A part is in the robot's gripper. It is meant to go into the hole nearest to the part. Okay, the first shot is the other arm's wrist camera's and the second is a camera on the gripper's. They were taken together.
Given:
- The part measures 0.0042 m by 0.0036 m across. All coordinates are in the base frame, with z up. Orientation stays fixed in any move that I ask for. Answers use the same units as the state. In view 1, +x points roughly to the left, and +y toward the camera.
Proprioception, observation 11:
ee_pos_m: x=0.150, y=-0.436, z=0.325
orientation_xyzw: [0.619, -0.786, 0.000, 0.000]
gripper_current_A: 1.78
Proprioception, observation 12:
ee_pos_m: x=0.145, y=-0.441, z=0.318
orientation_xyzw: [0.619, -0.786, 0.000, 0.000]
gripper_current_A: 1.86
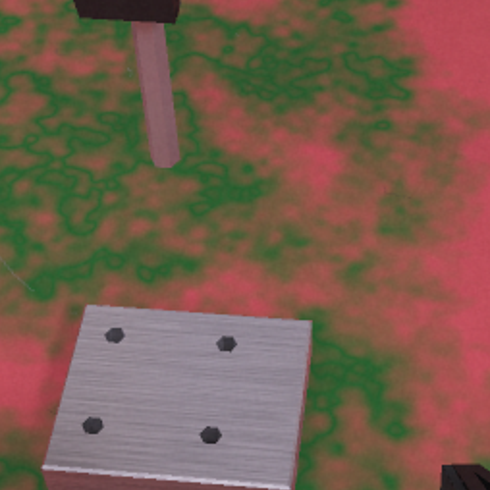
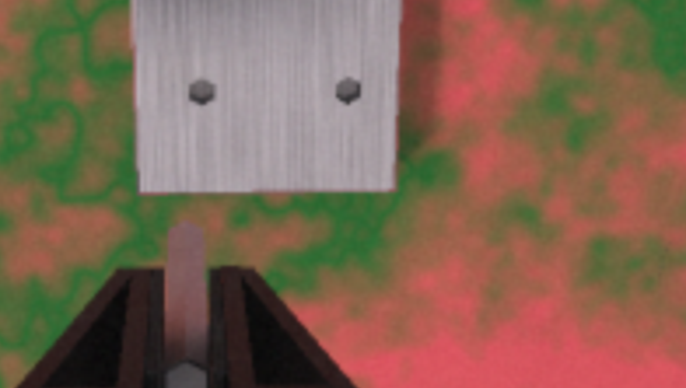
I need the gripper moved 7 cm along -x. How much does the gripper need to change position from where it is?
x=-0.070, y=0.000, z=0.000
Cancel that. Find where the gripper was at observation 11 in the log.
x=0.150, y=-0.436, z=0.325
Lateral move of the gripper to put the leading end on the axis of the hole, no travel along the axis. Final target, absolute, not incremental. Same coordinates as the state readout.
x=0.144, y=-0.443, z=0.318
